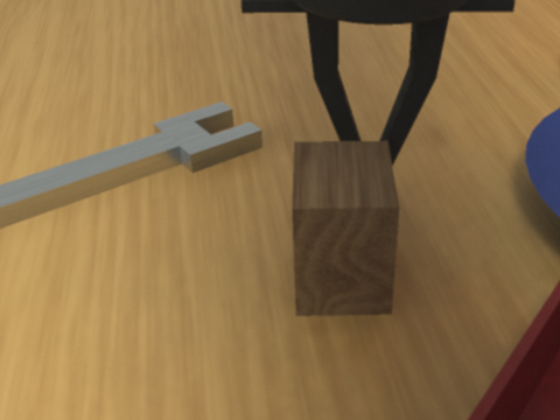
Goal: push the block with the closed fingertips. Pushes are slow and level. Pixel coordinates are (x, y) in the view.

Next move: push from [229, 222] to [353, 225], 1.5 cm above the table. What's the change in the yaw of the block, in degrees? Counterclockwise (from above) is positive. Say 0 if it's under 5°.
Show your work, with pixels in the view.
In the view, it goes mostly right.
The center of mass is at [342, 227]. Projected to the push's height, it's at [342, 251].
The push's line passes above the center of mass.
Pushing right, above the center of mass, turns it clockwise.
Answer: -54
